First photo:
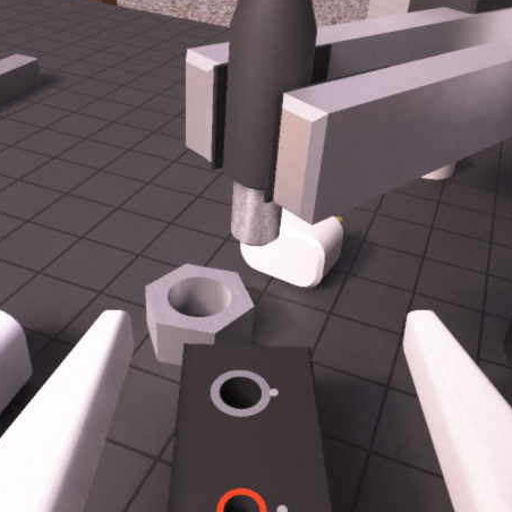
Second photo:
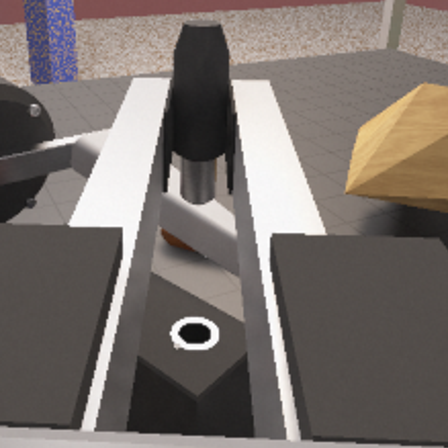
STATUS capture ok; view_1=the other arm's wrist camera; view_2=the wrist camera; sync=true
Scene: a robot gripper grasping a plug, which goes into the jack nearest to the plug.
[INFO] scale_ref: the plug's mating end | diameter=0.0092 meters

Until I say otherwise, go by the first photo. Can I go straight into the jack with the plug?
Yes. It's lined up and straight, so slide it straight in.

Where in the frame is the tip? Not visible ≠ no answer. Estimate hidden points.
(254, 236)

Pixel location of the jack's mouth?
(240, 392)

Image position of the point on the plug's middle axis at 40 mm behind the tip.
(275, 13)

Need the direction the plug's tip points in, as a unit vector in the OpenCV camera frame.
[-0.09, 0.81, 0.58]

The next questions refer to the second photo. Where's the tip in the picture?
(197, 199)

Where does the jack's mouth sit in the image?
(195, 333)

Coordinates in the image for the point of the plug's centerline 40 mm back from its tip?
(201, 45)

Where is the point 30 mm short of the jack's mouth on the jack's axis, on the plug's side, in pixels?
(197, 244)

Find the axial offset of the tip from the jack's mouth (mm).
43.5 mm

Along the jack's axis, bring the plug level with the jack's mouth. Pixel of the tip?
(194, 333)

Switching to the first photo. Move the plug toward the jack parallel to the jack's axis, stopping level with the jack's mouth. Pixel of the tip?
(241, 393)
